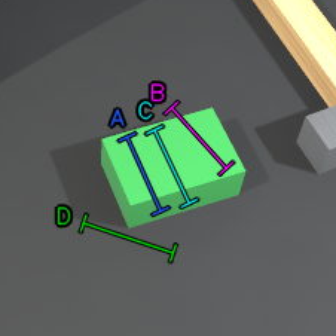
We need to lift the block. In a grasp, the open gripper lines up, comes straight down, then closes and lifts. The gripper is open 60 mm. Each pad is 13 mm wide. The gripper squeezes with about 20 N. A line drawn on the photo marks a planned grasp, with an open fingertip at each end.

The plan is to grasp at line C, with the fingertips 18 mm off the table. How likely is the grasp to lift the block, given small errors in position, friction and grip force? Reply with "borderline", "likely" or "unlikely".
likely
